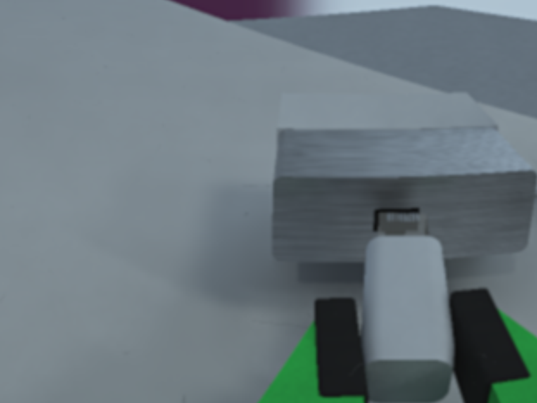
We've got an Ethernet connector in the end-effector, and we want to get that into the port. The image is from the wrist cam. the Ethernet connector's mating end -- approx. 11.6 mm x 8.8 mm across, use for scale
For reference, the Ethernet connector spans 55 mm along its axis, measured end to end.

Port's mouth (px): (396, 219)
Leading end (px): (402, 223)
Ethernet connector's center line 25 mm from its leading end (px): (404, 284)
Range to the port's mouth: 16.7 cm
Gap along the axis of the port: 9 mm
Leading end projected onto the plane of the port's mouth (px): (397, 207)
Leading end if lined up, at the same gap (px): (401, 236)
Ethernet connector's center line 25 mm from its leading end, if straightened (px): (419, 276)
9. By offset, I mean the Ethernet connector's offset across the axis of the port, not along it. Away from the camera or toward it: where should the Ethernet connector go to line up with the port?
Away from it
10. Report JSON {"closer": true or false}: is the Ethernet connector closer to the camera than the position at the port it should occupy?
{"closer": true}
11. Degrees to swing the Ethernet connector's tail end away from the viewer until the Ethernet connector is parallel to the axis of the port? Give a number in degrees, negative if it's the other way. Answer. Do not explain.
-2
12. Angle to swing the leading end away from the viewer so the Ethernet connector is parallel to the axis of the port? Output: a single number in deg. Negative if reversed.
2
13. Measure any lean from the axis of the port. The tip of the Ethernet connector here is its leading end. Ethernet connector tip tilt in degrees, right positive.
8
